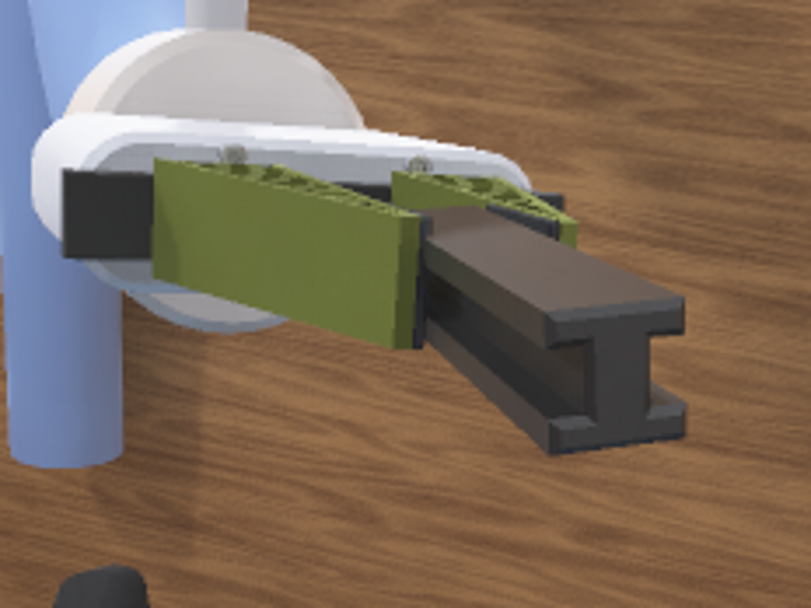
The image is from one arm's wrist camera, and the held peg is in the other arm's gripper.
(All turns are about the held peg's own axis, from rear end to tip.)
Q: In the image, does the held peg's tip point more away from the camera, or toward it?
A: toward
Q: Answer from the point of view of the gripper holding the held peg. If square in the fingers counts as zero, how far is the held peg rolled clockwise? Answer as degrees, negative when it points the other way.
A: 8
